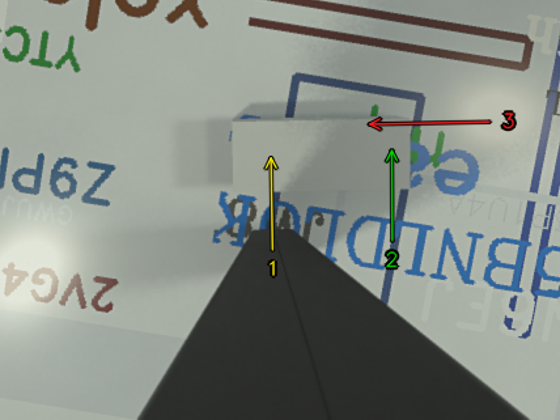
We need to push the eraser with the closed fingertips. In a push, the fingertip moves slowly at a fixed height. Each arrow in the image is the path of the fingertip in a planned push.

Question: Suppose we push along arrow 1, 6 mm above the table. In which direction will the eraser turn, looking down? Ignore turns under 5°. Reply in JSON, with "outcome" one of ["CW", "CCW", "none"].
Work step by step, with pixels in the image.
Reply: The push goes from (272, 250) to (270, 157).
In the image, it goes mostly up.
The center of mass is at (318, 152).
The push's line passes left of the center of mass.
Pushing up, left of the center of mass, turns it clockwise.
Answer: {"outcome": "CW"}
